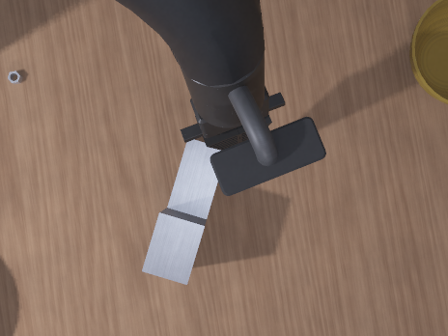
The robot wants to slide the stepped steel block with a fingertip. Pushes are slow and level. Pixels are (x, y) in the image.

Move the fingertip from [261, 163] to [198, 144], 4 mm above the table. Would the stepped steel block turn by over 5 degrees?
Yes
